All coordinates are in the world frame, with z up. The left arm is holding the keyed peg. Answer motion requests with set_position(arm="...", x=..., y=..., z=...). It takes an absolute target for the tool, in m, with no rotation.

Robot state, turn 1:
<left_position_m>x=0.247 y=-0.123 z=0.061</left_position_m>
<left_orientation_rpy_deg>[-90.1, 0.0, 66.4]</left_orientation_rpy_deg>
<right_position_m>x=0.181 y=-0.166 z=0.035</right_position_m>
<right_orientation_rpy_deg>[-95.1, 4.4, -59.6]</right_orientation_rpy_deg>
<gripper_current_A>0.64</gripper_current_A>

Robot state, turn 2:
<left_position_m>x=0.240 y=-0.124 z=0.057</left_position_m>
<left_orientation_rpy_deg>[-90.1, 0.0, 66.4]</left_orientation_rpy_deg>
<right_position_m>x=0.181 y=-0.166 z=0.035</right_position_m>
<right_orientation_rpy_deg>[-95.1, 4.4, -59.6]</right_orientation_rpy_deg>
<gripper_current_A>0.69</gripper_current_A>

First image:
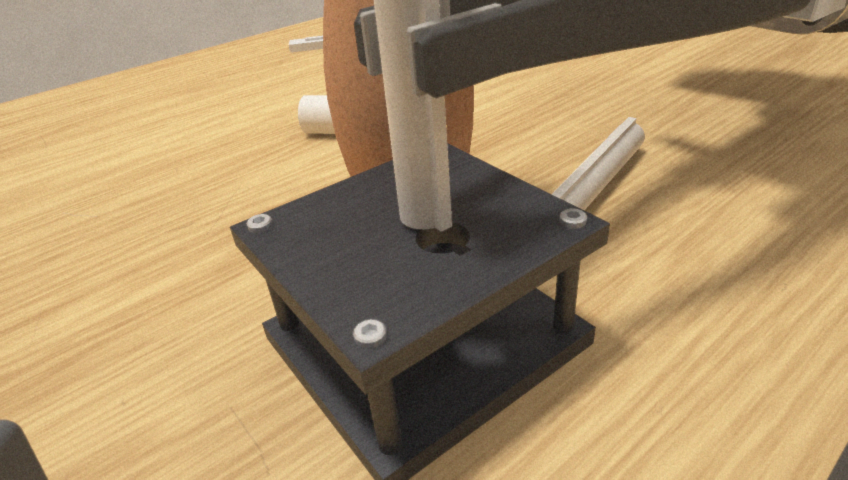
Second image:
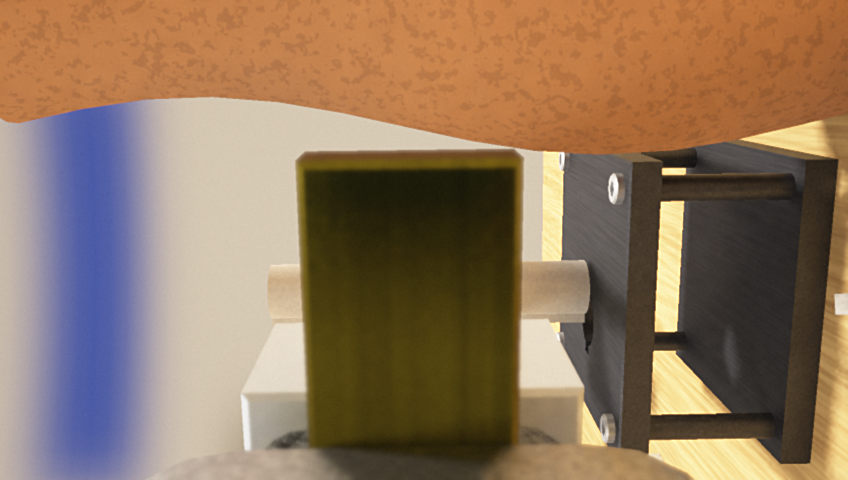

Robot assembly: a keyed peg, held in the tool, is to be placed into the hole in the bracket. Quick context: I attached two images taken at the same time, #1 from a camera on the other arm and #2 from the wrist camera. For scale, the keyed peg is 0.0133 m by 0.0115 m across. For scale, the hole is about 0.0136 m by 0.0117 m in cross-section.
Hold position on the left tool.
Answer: set_position(arm="left", x=0.240, y=-0.124, z=0.057)

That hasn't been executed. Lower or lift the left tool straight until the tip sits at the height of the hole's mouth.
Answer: set_position(arm="left", x=0.240, y=-0.124, z=0.056)
